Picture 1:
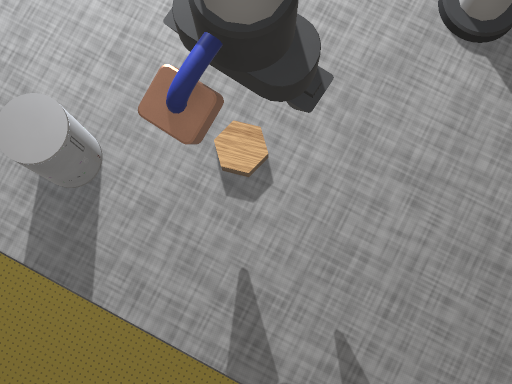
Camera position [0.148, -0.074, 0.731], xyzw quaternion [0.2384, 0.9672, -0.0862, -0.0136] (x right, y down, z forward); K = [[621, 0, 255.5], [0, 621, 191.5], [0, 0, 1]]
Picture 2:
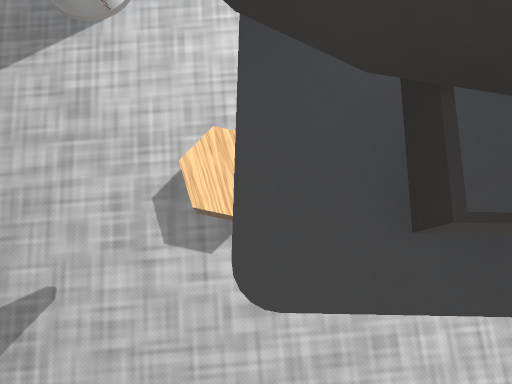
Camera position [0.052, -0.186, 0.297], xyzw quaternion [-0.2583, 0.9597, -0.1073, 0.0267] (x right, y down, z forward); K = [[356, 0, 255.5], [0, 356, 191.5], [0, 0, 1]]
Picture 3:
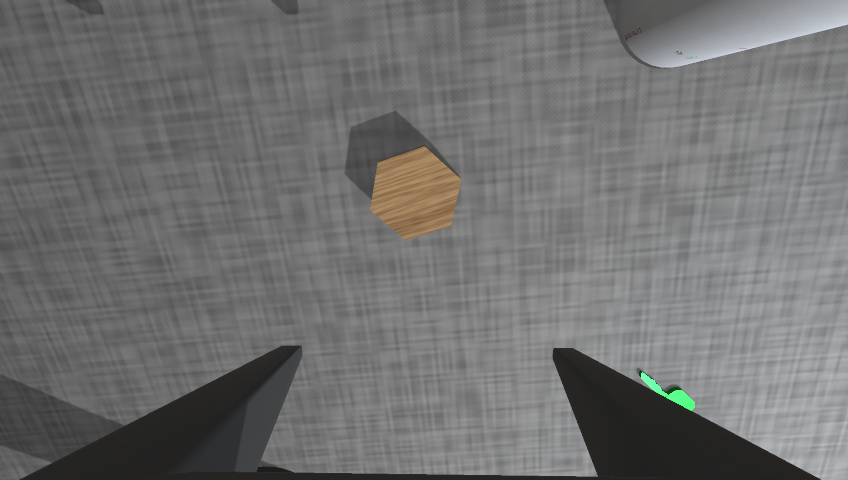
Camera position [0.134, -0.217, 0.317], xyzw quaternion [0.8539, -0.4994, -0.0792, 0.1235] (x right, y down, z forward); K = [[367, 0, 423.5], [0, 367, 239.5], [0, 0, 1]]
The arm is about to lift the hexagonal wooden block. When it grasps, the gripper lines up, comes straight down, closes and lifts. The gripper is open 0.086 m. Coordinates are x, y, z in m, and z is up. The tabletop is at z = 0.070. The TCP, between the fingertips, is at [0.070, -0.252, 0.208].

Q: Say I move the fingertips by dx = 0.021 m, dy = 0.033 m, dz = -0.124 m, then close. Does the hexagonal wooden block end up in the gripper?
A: Yes

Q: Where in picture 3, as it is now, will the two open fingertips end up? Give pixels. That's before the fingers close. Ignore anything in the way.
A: [332, 192] and [466, 192]

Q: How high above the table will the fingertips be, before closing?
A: 0.014 m

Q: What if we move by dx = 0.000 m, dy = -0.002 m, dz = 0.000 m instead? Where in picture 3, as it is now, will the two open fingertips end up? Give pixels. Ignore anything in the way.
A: [308, 353] and [558, 355]

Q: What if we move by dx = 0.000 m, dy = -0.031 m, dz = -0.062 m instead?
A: [396, 306] and [563, 308]
